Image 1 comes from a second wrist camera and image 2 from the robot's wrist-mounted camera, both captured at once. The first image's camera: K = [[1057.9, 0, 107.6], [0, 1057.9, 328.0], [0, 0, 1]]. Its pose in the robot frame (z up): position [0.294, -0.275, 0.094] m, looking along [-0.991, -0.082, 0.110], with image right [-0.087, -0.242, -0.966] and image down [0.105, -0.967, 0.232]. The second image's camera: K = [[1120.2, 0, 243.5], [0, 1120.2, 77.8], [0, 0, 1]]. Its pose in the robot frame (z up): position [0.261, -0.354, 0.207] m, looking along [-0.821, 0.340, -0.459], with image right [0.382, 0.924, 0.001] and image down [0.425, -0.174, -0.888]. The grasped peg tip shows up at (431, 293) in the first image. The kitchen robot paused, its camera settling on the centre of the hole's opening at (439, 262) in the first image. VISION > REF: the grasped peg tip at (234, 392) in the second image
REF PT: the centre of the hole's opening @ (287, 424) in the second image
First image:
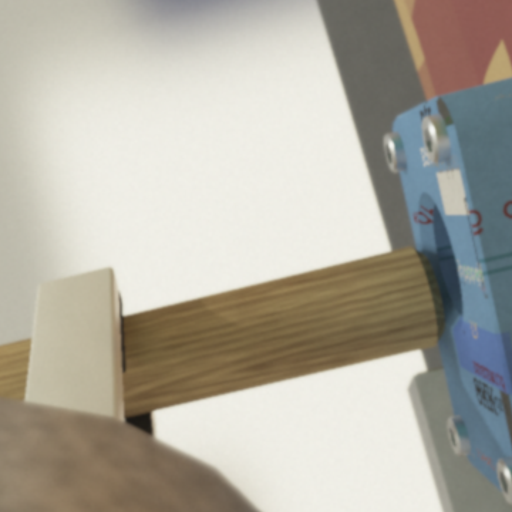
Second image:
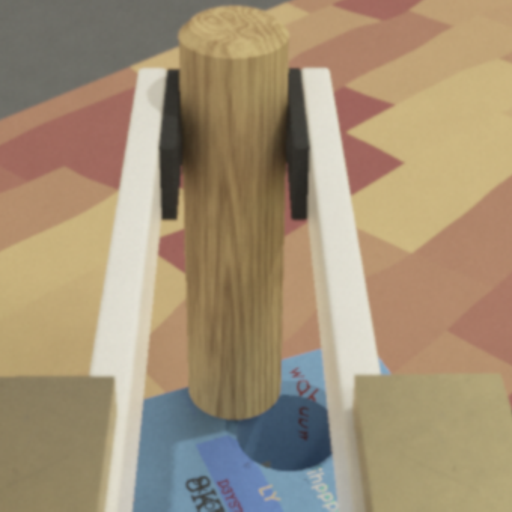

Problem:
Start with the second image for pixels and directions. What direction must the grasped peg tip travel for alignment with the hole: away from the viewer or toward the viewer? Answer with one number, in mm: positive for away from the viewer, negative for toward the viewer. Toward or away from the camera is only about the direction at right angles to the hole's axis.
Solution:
-7.5
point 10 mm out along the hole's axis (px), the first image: (375, 277)
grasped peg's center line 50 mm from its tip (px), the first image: (136, 363)
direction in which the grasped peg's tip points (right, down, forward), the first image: [0.97, -0.23, -0.11]
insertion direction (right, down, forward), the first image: [0.97, -0.23, -0.11]
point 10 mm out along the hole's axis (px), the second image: (288, 381)
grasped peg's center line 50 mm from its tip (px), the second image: (234, 160)
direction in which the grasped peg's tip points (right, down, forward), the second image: [0.00, 0.89, 0.46]
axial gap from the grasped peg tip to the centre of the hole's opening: 0.1 mm
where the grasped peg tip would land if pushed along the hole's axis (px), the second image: (234, 393)
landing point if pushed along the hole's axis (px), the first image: (432, 293)
